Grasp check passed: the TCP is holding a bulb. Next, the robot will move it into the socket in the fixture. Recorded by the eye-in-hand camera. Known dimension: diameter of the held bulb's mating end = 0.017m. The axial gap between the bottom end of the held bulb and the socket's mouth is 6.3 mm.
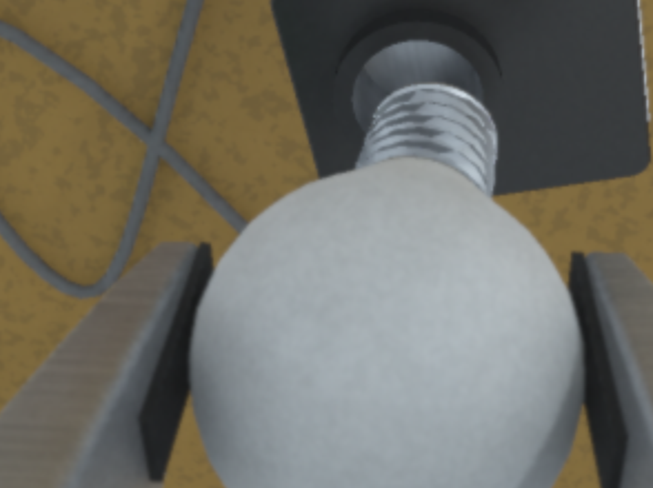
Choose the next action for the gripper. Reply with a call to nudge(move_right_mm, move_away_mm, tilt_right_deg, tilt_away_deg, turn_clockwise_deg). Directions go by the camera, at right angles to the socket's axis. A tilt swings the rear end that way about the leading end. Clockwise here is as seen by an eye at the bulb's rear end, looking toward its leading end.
nudge(-2.1, -1.5, 7, -5, 0)
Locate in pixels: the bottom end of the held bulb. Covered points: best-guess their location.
[433, 133]
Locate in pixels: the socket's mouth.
[417, 100]
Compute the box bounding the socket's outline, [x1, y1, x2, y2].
[352, 40, 483, 156]
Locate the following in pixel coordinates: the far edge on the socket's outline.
[417, 156]
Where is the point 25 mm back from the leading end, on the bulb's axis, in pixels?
[405, 264]
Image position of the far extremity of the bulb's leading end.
[434, 179]
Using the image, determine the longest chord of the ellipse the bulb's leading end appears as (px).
118 px
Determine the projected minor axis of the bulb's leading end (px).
95 px
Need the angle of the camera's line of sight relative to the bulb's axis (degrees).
36°
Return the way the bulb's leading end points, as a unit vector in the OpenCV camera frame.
[0.20, -0.56, 0.81]
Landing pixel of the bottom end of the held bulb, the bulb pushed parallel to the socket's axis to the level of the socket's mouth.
[433, 110]
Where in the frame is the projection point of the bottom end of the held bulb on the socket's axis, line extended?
[417, 123]
